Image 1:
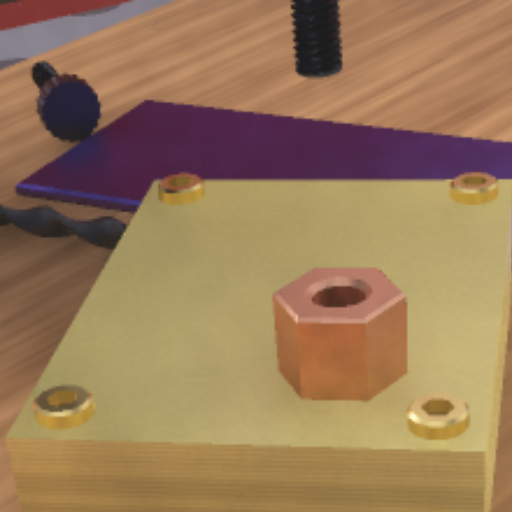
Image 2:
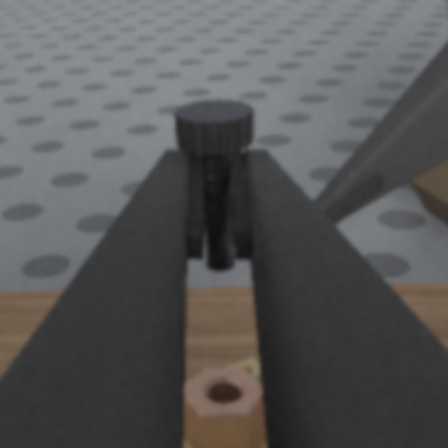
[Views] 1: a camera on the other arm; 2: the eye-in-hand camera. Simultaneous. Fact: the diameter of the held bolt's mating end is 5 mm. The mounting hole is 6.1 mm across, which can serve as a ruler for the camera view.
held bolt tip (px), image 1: (319, 70)
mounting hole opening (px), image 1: (338, 292)
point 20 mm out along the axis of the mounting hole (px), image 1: (330, 116)
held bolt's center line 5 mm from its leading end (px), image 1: (316, 19)
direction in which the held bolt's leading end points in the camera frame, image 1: [0.08, 0.77, 0.64]
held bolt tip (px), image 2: (220, 265)
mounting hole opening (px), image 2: (224, 389)
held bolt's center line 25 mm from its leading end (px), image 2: (214, 119)
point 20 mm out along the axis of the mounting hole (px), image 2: (218, 289)
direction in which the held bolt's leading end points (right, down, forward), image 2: [0.07, 0.94, 0.35]
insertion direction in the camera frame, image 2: [0.08, 0.94, 0.34]
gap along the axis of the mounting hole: 24.8 mm
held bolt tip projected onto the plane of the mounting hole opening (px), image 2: (227, 392)
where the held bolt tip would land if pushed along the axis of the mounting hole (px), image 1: (330, 292)
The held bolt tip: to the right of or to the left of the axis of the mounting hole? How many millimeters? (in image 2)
right, 0.5 mm
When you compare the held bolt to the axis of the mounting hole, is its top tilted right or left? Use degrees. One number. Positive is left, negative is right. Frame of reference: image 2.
-1
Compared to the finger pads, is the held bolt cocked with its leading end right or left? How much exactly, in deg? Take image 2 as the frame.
right, 3°
